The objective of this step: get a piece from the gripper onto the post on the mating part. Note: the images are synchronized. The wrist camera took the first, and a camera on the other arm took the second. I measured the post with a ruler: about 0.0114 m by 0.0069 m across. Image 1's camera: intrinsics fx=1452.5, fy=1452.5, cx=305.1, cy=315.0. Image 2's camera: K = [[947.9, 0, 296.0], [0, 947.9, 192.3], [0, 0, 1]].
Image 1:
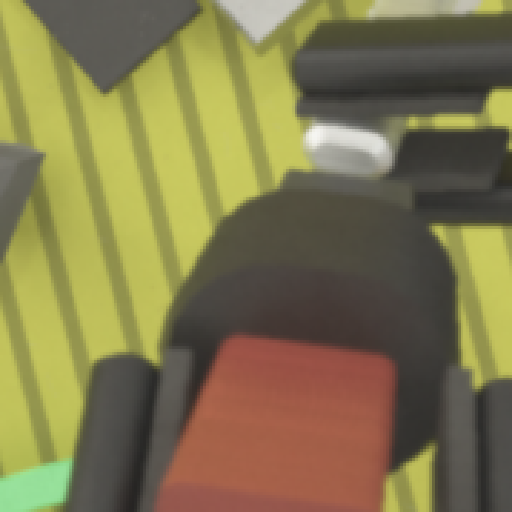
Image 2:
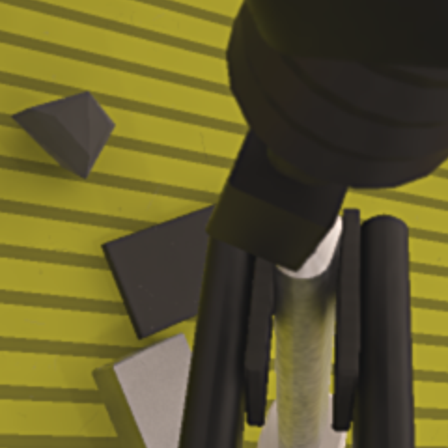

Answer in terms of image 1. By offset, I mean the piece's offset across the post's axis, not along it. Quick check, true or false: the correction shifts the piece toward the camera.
True
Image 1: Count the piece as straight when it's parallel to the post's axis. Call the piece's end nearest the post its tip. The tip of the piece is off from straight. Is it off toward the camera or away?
away
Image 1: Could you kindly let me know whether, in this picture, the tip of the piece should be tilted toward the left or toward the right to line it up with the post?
The tip should be tilted toward the right.
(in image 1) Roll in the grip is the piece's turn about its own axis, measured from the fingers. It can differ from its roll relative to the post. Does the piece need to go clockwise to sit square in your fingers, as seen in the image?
No
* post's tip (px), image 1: [344, 159]
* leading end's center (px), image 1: [344, 220]
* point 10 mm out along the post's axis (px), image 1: [325, 199]
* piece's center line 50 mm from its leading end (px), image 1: [310, 361]
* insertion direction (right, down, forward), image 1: [0.24, -0.56, 0.79]
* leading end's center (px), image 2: [274, 194]
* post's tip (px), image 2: [308, 230]
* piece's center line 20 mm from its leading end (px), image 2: [327, 105]
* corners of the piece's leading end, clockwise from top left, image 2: [252, 118], [340, 158], [298, 275], [202, 234]
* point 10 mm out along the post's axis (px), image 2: [309, 177]
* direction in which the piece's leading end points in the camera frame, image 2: [-0.26, 0.41, 0.87]
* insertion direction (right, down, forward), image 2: [-0.01, 0.61, 0.79]
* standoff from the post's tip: 8.4 mm
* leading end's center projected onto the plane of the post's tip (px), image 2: [275, 238]
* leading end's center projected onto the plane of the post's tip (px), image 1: [359, 185]
